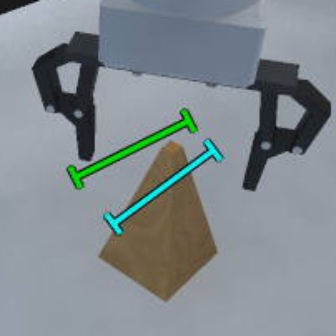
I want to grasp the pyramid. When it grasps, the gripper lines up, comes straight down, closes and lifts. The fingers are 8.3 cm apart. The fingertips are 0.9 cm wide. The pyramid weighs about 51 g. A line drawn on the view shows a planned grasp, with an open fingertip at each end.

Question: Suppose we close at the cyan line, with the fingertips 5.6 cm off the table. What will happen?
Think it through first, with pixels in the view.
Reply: Open fingertips: (113, 223) and (213, 150)
Way in: clear.
The fingers overlap it by 2.6 cm from their tips.
Width at the pads: 2.1 cm
Once gripped, the pads press on it about 15° from head-on.
Weight: about 51 g
Center of mass: (161, 226), 0.1 cm horizontally from the middle of where it's gripped
The pads can hold that.
Answer: It's held firmly, and lifts cleanly.
